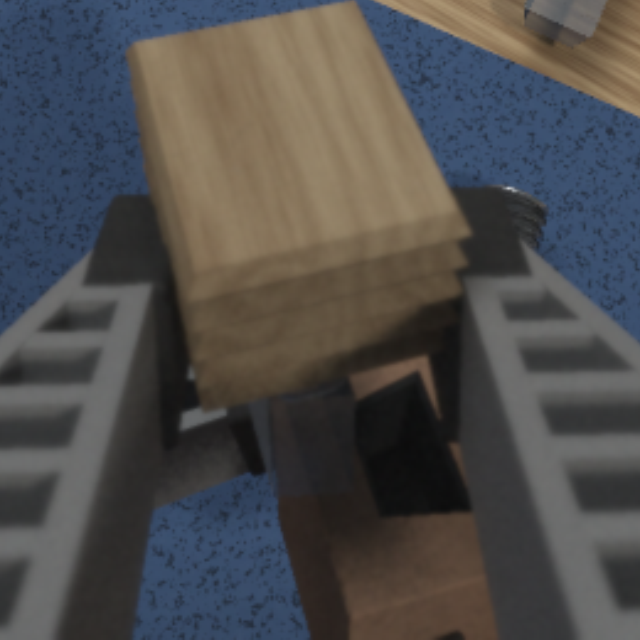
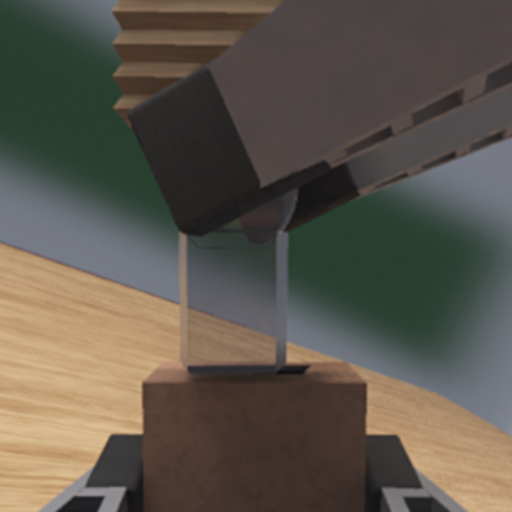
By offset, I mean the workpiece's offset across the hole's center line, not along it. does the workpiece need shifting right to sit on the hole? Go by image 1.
yes
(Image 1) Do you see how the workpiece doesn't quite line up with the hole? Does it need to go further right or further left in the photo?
It needs to go further right.
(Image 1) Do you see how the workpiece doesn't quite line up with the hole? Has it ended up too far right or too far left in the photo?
It's ended up too far left.
